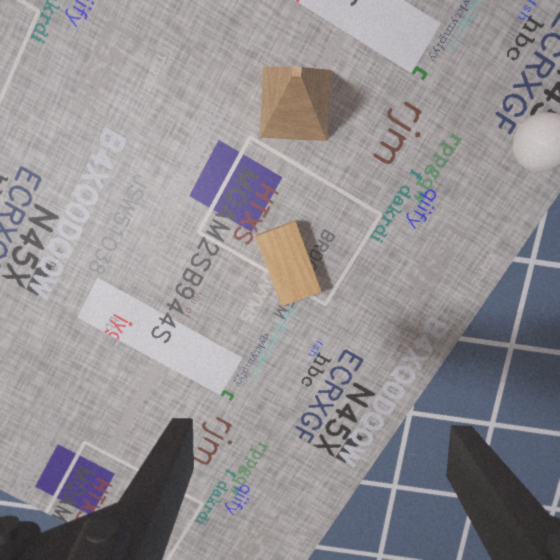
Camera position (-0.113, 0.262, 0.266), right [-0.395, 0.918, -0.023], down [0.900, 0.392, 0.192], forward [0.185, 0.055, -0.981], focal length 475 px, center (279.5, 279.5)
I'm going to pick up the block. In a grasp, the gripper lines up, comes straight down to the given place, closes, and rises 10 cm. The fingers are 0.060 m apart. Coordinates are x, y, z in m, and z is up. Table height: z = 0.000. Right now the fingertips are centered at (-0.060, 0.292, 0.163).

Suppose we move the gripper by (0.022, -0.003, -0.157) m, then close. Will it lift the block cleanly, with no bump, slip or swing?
No

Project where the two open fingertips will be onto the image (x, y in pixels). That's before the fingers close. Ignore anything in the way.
(230, 327) and (336, 330)

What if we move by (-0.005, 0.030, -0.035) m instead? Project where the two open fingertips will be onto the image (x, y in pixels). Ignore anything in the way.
(310, 406) and (505, 411)

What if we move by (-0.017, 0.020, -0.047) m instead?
(297, 349) and (480, 354)

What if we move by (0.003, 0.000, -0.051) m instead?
(220, 372) and (395, 377)

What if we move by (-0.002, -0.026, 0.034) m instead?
(7, 487) and (377, 498)
